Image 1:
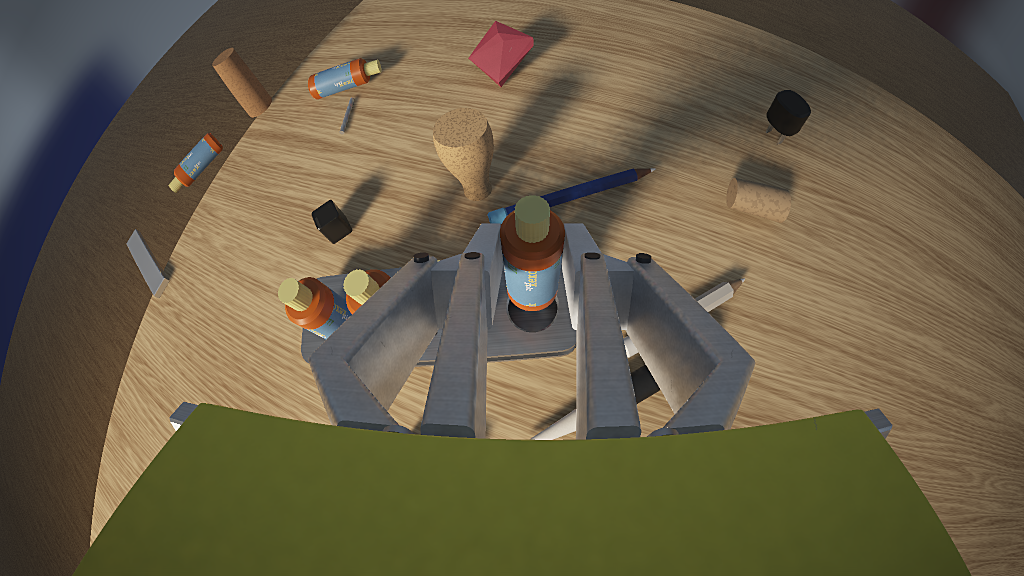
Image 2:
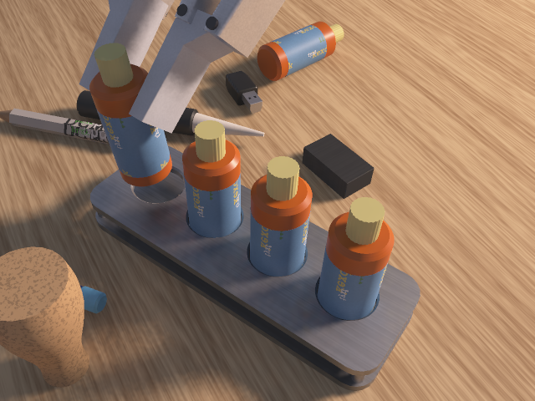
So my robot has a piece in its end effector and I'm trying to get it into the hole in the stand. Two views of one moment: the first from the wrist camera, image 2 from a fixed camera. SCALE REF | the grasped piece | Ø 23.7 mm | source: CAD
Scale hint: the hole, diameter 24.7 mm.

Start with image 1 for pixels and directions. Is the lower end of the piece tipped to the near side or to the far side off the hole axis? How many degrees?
Near side, 4°

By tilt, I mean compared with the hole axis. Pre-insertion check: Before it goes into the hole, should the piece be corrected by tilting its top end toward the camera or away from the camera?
Its top end should be tilted 4° toward the camera.

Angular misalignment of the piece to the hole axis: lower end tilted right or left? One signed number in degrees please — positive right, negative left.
-3

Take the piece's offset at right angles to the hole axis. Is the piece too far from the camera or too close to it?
Too far from the camera, by 5 mm.

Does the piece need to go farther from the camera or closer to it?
Closer to the camera, by 5 mm.

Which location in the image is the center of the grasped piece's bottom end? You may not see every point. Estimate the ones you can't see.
(532, 289)

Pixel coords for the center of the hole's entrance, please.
(532, 306)

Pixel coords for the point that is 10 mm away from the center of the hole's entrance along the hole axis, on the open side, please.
(531, 300)

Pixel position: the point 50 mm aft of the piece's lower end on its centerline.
(532, 231)

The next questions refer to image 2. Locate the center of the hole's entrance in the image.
(158, 183)

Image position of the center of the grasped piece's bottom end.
(147, 170)

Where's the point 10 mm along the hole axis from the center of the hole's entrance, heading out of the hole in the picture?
(156, 168)

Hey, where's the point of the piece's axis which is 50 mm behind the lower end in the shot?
(119, 82)

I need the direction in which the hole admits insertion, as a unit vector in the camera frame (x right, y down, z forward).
[-0.03, 0.68, 0.73]

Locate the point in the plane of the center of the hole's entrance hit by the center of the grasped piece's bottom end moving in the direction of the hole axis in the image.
(150, 188)

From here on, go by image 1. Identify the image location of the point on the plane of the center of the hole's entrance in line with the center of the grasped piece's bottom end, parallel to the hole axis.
(533, 297)
